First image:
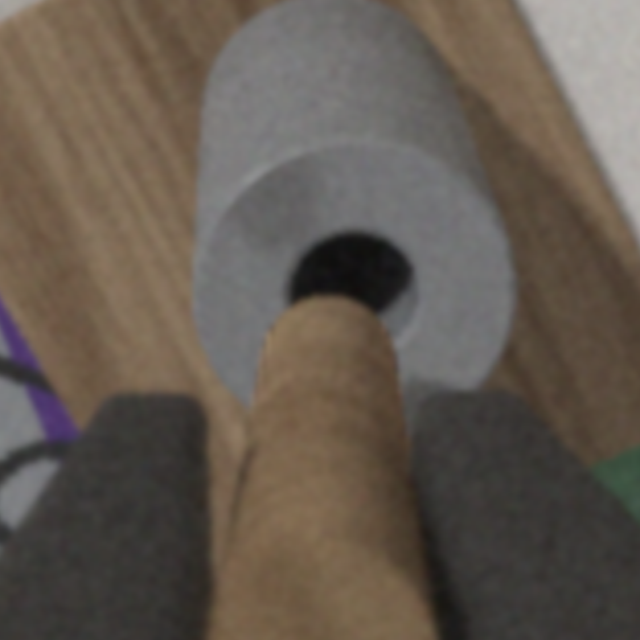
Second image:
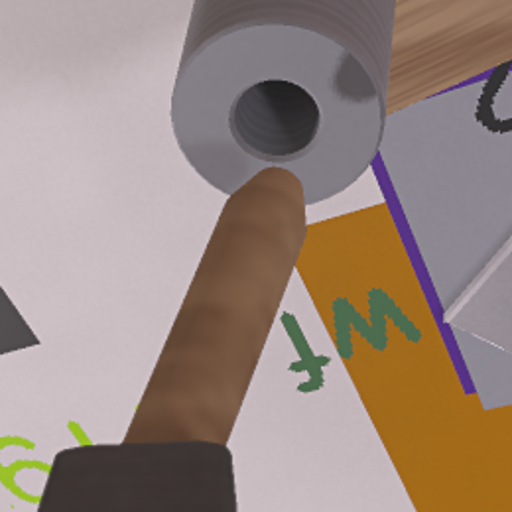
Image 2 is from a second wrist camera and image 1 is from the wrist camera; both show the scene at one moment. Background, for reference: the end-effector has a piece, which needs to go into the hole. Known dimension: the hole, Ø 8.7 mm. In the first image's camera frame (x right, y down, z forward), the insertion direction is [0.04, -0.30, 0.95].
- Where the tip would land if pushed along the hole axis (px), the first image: (324, 309)
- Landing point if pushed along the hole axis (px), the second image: (286, 138)
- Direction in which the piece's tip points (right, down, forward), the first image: [0.08, -0.13, 0.99]
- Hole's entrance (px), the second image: (276, 121)
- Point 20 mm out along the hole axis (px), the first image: (370, 405)
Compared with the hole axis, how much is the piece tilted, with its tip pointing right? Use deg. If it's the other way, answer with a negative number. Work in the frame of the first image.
1
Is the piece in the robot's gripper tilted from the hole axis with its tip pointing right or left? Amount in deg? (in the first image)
1° right
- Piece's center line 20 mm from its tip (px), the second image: (220, 331)
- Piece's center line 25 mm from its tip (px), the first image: (326, 431)
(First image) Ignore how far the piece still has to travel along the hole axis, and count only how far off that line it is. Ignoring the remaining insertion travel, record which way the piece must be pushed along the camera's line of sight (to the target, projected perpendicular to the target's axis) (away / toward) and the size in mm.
Toward, 0.7 mm
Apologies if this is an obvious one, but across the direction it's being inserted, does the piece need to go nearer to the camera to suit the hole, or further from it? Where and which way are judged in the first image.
nearer
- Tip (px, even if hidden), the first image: (328, 350)
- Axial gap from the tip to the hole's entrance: 8.0 mm
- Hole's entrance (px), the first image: (354, 296)
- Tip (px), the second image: (278, 188)
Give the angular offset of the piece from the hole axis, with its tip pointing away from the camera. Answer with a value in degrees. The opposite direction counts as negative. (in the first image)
10
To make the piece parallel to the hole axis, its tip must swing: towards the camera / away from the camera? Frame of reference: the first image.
Towards
